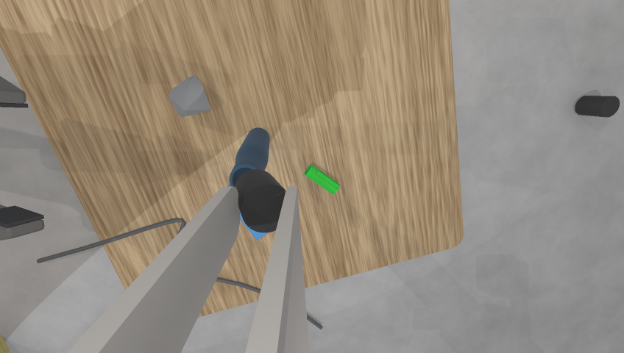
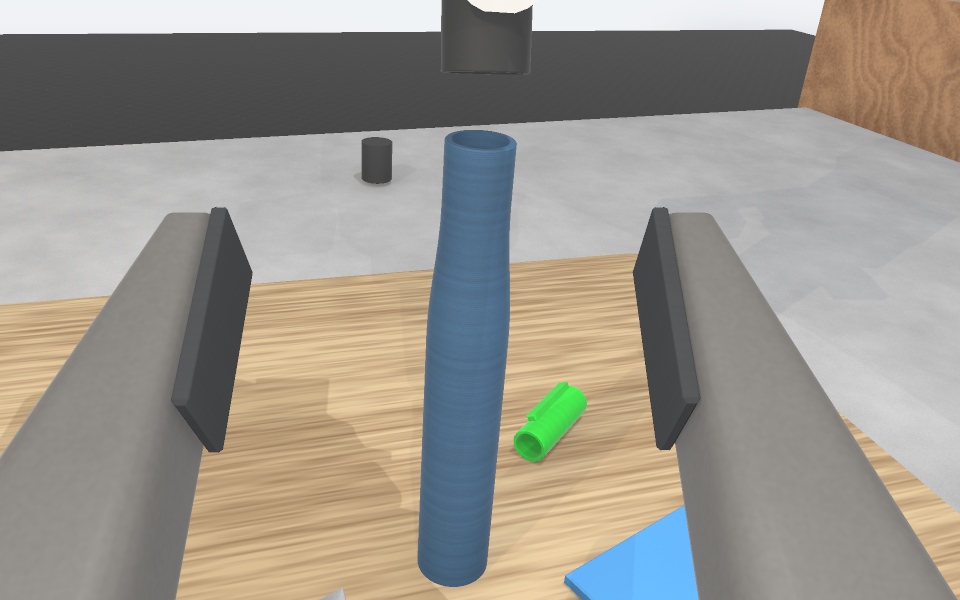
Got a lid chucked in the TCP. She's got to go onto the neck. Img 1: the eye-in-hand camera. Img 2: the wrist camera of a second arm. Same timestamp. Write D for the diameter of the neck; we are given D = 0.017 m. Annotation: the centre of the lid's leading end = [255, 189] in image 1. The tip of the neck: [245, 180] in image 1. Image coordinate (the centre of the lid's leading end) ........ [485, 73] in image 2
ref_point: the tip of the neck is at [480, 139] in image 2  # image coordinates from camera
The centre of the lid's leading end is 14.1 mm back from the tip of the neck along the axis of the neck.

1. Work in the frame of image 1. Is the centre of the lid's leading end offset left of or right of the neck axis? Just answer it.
Right
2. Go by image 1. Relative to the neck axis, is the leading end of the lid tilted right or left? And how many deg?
Left, 13 degrees
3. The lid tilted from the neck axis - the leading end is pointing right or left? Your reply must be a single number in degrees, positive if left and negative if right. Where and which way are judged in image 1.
13
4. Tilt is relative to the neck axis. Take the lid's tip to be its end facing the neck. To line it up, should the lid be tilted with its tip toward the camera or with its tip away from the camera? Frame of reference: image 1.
Tilt it 5° with its tip toward the camera.
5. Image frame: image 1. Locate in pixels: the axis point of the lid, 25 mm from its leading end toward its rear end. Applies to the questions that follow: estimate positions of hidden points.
[267, 207]
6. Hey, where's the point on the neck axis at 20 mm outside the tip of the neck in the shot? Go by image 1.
[241, 193]
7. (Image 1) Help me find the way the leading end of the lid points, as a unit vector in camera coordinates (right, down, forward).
[-0.36, -0.25, 0.90]
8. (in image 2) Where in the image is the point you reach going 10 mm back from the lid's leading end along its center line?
[486, 27]
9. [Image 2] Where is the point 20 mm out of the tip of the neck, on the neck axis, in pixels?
[486, 52]
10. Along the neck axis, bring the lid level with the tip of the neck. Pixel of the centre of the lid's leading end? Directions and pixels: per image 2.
[481, 132]
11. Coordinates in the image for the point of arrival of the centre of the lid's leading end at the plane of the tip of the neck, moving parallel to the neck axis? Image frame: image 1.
[257, 181]
